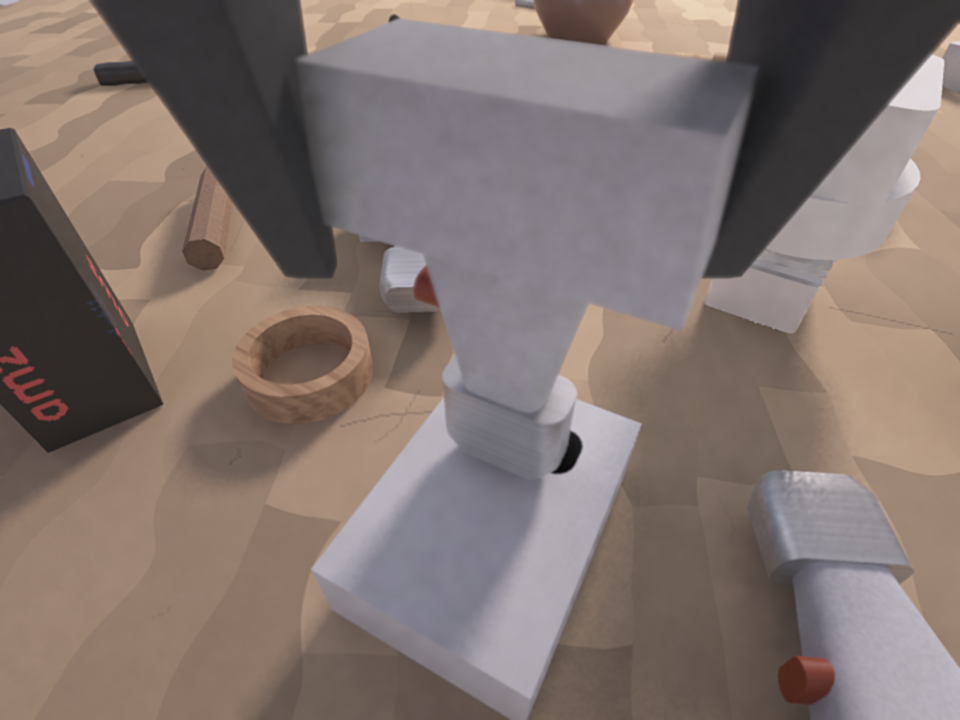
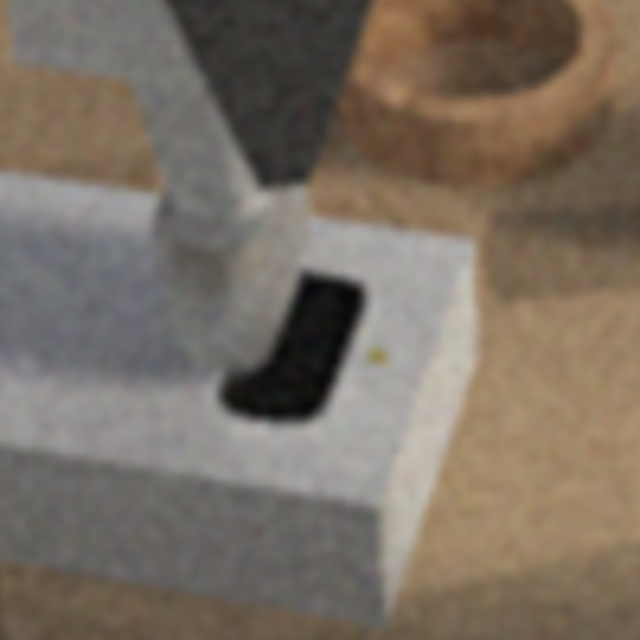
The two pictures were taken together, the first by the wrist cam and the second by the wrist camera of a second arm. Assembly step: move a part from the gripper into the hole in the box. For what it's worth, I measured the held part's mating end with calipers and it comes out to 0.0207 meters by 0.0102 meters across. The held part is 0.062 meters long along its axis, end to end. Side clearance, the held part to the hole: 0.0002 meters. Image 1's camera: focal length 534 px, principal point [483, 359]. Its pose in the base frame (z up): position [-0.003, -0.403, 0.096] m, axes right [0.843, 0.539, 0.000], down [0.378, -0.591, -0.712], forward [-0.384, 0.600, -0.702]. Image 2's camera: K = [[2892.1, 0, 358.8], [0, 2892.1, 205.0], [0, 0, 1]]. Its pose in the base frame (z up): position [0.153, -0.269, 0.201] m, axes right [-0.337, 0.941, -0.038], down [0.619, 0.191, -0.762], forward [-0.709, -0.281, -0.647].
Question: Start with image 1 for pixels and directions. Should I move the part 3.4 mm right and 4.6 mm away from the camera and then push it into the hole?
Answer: Yes. It's already straight, so go ahead.
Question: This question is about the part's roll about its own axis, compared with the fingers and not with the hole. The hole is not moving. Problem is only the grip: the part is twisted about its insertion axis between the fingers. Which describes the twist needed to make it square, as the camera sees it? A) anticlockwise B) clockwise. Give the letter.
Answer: A
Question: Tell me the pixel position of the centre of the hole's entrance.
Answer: [524, 436]
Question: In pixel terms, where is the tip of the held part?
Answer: [505, 448]
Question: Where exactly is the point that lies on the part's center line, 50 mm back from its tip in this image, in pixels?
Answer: [518, 179]
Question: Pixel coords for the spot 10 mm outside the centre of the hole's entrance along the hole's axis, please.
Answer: [528, 400]
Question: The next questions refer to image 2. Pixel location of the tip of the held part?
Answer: [241, 310]
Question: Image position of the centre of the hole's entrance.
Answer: [294, 345]
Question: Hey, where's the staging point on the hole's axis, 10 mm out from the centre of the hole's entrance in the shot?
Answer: [288, 265]
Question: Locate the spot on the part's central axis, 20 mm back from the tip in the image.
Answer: [226, 146]
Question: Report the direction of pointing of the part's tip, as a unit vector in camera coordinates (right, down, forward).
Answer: [0.04, 0.76, 0.65]
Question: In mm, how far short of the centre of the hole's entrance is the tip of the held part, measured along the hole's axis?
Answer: 2.1 mm
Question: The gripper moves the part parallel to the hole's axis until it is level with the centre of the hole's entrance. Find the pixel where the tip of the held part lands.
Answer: [242, 327]
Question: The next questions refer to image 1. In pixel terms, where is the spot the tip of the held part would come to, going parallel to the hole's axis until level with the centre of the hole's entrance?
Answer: [505, 455]
